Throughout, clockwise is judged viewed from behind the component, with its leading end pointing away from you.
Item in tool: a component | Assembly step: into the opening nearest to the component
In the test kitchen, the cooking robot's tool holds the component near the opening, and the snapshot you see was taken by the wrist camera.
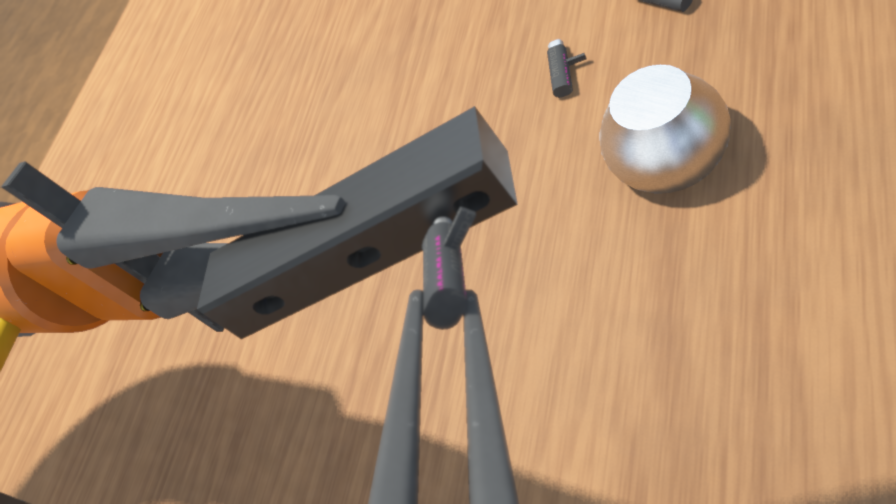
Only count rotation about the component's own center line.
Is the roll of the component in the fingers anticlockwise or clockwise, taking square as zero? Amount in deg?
clockwise, 23 degrees
